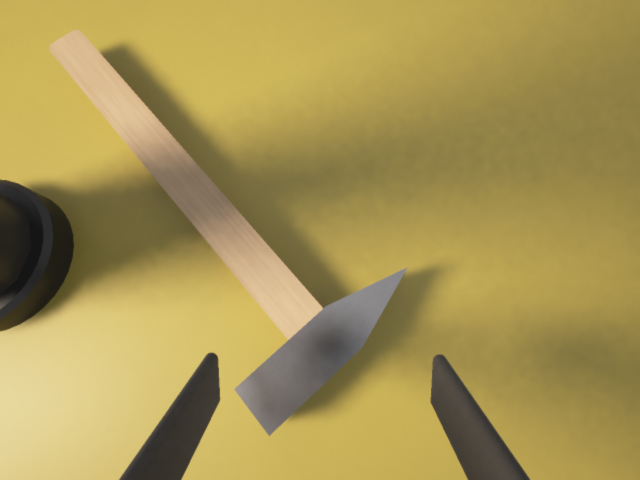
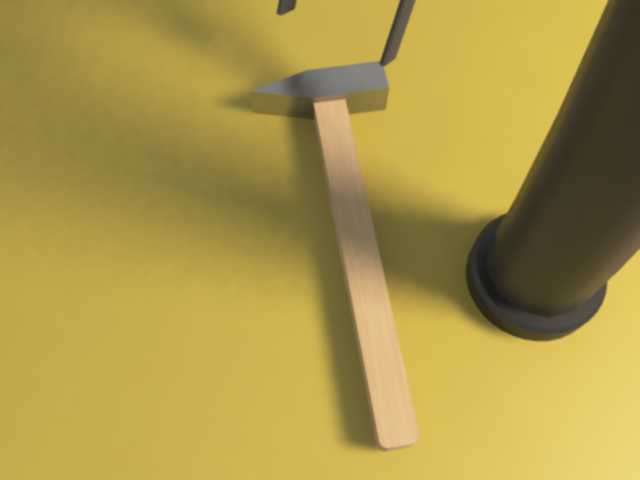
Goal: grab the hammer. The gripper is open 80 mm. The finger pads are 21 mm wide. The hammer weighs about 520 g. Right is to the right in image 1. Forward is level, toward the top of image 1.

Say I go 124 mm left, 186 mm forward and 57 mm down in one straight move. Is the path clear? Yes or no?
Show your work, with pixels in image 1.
Path of the gripper's tip: (324, 379) to (143, 80)
Height above the table: 64 mm to 6 mm
After 182 mm, a finger hits the hammer at (102, 114).
Answer: No
